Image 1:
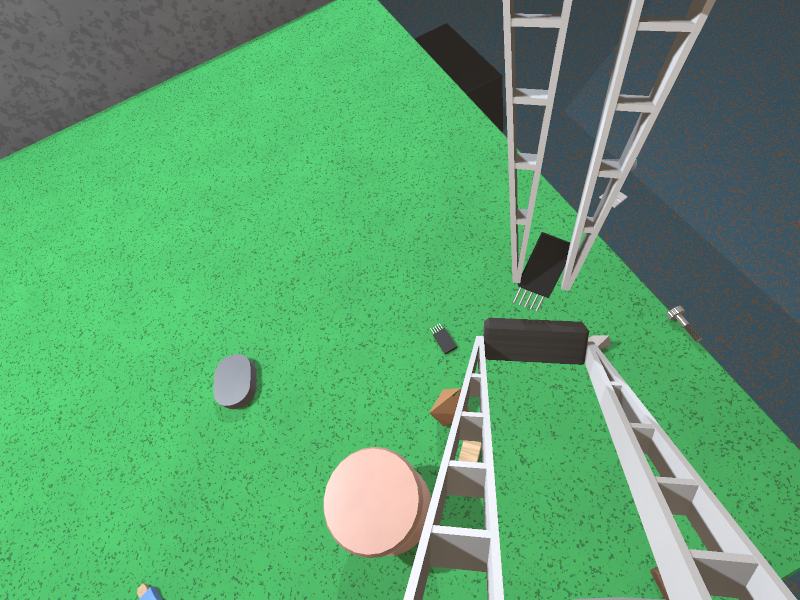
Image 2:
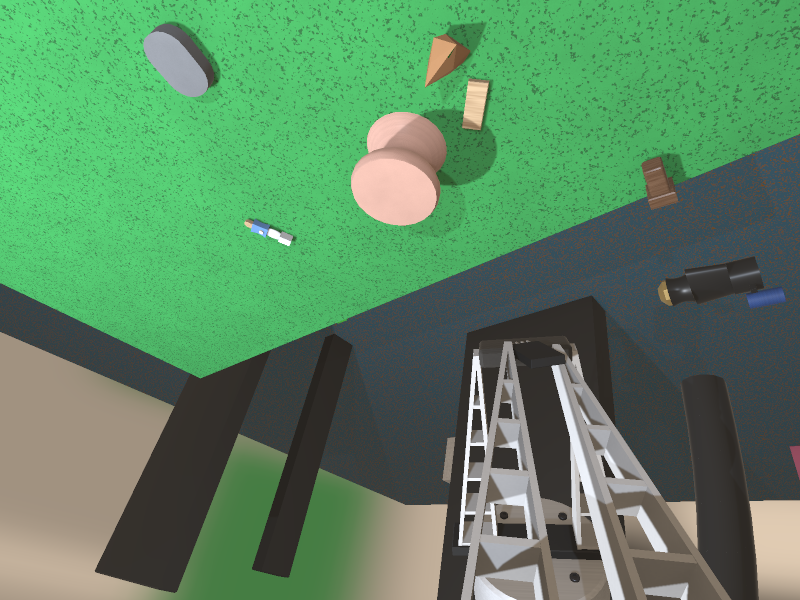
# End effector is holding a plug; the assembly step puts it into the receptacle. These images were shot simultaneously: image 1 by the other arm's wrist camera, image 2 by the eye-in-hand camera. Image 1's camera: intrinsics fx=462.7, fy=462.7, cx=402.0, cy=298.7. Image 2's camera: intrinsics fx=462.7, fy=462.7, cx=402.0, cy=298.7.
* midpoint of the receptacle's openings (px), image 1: (538, 322)
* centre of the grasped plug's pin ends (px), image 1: (525, 306)
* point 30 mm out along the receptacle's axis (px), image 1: (546, 250)
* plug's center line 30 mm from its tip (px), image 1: (556, 241)
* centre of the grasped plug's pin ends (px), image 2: (516, 342)
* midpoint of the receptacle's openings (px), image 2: (527, 357)
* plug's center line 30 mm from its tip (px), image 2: (546, 361)
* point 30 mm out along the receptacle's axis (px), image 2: (533, 381)
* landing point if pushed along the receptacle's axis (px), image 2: (515, 340)
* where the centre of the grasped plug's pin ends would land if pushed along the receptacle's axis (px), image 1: (524, 314)

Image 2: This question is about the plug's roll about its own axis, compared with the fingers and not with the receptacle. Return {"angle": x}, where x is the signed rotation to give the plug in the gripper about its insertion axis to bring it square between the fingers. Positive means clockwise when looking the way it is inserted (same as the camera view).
{"angle": 8}

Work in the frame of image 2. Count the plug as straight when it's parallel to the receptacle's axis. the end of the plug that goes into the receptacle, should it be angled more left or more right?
right

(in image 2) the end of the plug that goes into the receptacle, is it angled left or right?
left

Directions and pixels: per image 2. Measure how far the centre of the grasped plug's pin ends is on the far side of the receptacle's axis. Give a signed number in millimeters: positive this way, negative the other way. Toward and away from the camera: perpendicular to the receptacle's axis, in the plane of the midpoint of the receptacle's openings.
-9

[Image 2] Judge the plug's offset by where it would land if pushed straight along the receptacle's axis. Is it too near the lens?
Yes

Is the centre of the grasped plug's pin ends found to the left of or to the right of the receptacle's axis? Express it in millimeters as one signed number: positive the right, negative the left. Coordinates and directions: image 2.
-4

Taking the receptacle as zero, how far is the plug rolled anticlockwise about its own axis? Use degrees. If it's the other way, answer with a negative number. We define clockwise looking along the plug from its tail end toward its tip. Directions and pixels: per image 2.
-1
